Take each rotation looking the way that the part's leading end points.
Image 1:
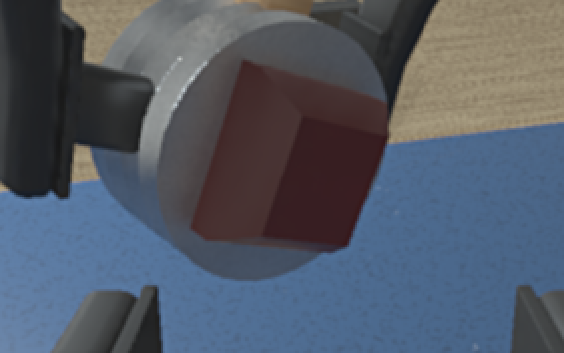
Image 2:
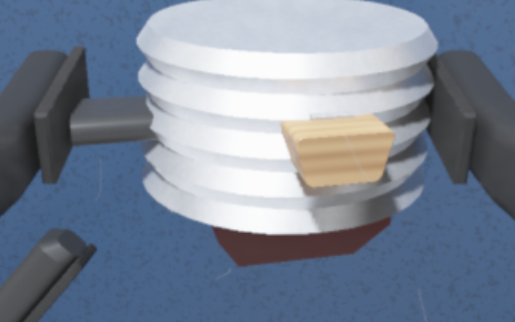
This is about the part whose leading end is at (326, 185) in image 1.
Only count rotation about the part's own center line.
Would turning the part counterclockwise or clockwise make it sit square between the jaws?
Clockwise
